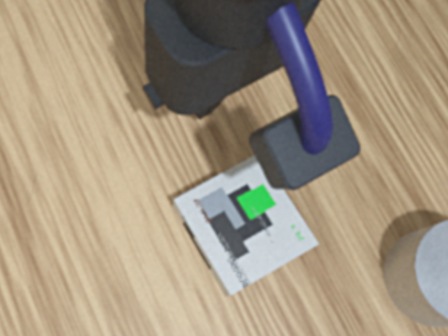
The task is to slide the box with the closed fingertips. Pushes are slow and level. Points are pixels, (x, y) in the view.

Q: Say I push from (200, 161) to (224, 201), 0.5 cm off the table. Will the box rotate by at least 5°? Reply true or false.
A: false

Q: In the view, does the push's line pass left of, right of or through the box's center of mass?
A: Through it

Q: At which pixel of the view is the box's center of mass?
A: (242, 224)

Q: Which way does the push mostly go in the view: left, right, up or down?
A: down
